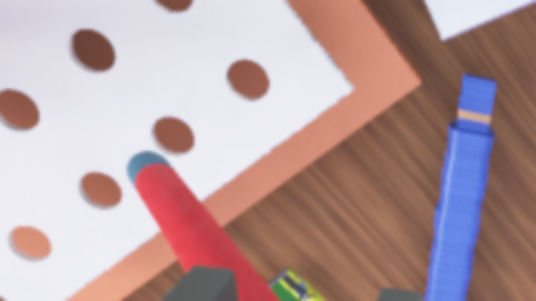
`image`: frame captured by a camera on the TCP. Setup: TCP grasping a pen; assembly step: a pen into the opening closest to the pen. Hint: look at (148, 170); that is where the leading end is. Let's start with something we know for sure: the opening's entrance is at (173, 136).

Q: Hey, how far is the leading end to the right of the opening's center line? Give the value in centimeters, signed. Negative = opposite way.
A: +0.17

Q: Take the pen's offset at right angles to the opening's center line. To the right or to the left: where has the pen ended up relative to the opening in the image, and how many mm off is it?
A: To the right, 1.7 mm

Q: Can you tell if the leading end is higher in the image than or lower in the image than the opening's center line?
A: higher

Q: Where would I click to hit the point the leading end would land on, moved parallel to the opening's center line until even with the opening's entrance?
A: (179, 130)

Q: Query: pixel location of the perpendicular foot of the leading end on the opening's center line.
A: (141, 176)

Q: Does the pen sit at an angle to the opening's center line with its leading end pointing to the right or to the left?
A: left

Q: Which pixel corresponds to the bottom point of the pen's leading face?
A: (153, 185)

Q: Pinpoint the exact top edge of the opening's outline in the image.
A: (167, 116)

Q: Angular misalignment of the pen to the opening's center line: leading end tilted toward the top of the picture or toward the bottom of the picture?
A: down

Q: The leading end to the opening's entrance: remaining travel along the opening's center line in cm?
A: 2.90 cm

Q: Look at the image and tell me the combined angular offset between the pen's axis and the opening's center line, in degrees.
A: 22
